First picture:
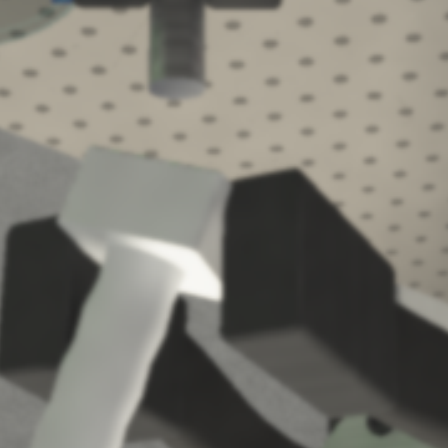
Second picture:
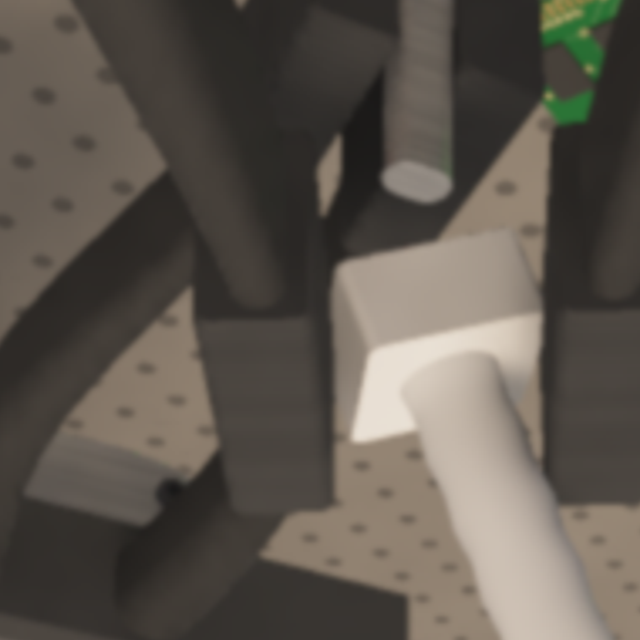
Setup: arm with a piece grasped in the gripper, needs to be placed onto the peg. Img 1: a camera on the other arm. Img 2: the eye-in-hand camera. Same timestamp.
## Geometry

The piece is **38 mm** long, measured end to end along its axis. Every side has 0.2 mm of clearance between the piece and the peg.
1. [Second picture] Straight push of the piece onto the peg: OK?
No. Swing the piece's back end 20° left and 3° towards the camera, pivoting on its leading end. Twist it 19° clockwise, as seen from its back end. Then guide it straight on.
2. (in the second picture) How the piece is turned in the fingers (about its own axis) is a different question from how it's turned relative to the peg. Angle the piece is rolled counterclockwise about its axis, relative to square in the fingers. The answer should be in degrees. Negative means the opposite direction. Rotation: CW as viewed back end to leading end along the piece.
-10
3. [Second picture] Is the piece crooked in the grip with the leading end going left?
Yes
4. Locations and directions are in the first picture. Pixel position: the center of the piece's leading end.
x=176, y=186
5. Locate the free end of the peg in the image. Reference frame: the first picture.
x=176, y=89
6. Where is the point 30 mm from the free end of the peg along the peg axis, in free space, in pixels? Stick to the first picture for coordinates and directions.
x=174, y=358
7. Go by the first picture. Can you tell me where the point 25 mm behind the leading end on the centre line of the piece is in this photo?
x=88, y=413
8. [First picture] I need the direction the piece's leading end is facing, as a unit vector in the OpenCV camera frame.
[0.34, -0.90, 0.26]
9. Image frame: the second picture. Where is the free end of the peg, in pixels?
x=416, y=182
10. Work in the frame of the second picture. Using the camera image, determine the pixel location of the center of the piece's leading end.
x=414, y=293
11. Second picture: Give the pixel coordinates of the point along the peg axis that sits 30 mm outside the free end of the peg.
x=411, y=486
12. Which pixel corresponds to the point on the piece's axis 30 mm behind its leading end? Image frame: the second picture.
x=541, y=604
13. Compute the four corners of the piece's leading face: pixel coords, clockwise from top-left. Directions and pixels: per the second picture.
x=335, y=260, x=516, y=222, x=486, y=323, x=318, y=360
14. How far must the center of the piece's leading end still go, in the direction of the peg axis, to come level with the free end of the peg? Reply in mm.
11.4 mm
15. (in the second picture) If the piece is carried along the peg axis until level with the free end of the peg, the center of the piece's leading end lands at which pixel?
x=416, y=182
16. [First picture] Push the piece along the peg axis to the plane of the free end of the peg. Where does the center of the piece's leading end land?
x=176, y=89
